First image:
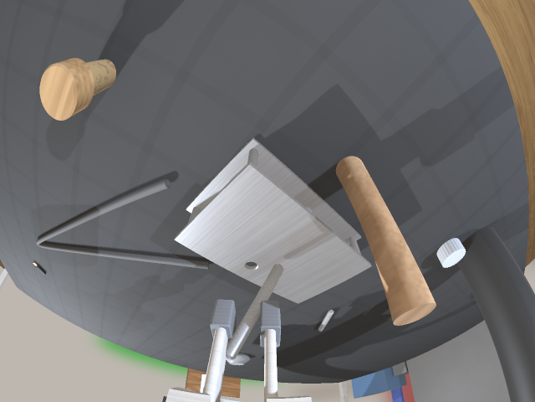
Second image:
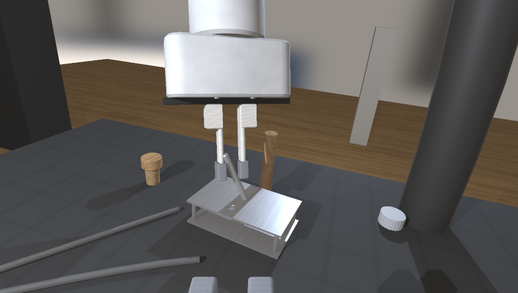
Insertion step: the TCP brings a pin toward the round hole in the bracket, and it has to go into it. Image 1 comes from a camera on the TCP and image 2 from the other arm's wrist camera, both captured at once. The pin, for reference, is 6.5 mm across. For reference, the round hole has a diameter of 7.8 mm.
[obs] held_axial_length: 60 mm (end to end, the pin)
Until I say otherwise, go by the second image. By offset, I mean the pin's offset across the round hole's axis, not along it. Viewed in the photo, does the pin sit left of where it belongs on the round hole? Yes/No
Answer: No

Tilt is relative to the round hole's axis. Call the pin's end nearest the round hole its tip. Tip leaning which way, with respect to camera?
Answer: Away from the camera.

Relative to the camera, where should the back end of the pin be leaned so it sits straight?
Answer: Away from the camera

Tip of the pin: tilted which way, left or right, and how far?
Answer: 24° to the right

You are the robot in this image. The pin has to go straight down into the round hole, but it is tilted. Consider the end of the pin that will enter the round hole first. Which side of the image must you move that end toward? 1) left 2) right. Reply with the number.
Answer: 1

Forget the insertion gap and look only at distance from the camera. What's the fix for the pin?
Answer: Move it toward the camera.

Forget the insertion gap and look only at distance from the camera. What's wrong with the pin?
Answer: Too far from the camera.
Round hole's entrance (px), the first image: [251, 266]
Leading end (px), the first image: [279, 266]
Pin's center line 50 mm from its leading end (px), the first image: [238, 339]
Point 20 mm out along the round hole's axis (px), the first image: [249, 294]
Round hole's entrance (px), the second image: [231, 207]
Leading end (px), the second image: [245, 199]
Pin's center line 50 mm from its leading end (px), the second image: [228, 162]
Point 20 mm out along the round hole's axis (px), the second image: [232, 191]
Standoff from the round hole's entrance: 4 mm
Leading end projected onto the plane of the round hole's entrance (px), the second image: [245, 202]
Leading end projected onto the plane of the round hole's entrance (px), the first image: [279, 260]

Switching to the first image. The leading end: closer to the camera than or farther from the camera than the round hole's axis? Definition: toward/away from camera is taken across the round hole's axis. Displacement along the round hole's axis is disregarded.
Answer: Closer

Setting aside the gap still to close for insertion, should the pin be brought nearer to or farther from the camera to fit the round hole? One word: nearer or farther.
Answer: farther

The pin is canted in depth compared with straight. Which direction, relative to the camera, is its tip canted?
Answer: Away from the camera

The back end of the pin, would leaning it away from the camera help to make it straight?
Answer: Yes
